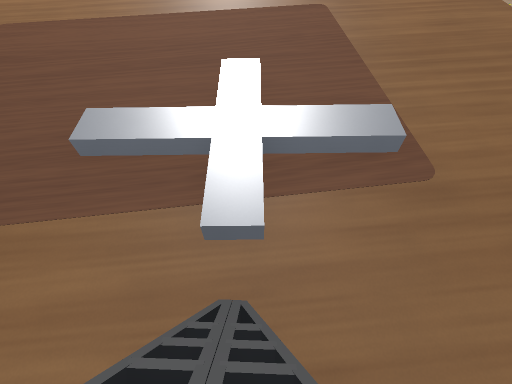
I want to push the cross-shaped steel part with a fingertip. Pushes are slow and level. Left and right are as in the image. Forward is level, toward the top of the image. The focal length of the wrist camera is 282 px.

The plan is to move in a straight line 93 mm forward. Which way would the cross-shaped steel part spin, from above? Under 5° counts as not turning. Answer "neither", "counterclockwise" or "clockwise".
neither

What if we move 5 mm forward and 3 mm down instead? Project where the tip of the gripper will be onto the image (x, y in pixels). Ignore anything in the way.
(233, 298)
